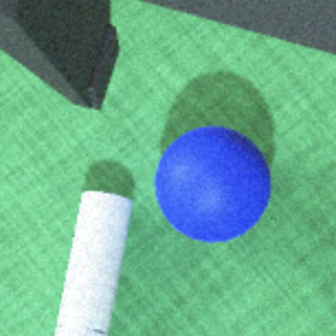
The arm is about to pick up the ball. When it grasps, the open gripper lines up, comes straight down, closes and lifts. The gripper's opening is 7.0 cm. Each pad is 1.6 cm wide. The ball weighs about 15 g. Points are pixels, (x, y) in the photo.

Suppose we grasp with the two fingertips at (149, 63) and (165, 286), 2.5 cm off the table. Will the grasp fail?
Yes.
